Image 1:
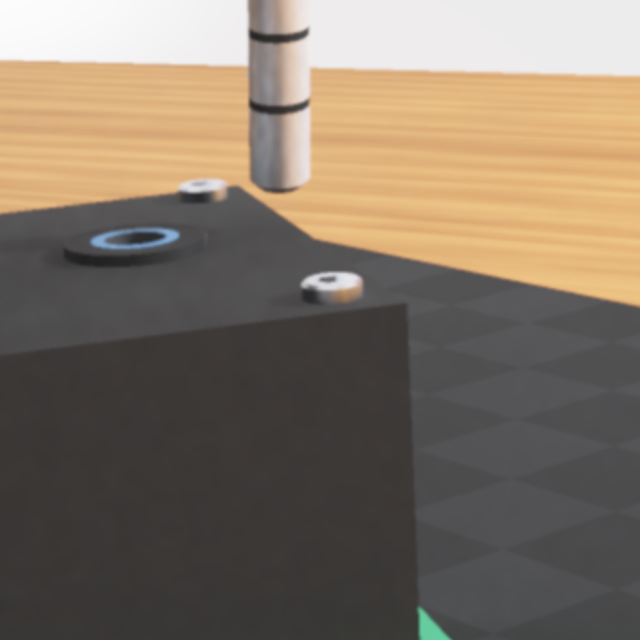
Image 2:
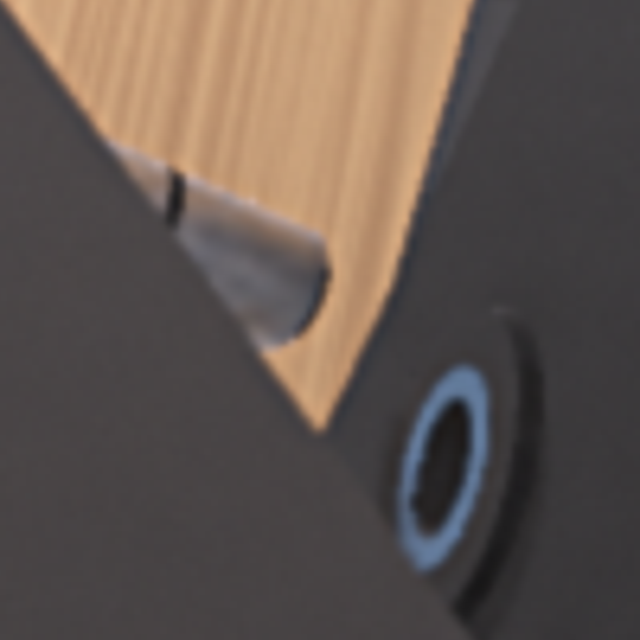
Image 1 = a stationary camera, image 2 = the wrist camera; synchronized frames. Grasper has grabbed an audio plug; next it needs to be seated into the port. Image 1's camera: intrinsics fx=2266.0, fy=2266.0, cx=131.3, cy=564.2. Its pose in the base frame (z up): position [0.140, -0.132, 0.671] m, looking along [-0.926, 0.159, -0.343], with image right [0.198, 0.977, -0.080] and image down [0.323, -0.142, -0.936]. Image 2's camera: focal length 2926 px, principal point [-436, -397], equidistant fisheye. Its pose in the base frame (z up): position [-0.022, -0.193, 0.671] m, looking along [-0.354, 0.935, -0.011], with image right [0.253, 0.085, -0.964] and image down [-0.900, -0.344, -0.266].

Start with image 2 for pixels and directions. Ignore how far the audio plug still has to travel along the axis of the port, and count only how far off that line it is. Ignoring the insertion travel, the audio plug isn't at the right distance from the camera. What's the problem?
It's too far from the camera.
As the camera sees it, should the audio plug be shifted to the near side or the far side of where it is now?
the near side
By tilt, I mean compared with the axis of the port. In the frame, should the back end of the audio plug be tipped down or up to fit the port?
down
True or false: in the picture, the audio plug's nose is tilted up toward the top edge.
False
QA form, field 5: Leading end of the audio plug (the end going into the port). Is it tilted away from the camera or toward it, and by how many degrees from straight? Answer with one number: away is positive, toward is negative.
6°
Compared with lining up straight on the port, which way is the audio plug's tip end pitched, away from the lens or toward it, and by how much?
Away from the lens, 6°
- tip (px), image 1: [279, 186]
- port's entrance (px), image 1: [134, 238]
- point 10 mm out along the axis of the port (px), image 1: [127, 143]
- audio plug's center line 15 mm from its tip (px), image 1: [278, 48]
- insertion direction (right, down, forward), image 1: [0.08, 0.94, 0.34]
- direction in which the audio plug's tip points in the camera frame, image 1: [0.04, 0.86, 0.51]
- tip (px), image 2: [307, 298]
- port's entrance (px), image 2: [443, 468]
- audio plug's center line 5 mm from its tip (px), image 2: [222, 261]
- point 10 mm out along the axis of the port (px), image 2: [237, 422]
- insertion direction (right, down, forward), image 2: [0.96, 0.27, 0.01]
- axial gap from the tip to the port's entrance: 3.2 mm
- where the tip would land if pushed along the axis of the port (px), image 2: [365, 312]
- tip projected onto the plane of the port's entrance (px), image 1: [281, 215]
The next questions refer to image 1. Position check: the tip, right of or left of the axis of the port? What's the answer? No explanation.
right
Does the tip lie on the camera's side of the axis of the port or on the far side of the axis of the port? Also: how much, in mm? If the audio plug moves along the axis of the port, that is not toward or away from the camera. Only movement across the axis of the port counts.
far side, 6.2 mm
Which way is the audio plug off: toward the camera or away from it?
Away from the camera, 6.2 mm.
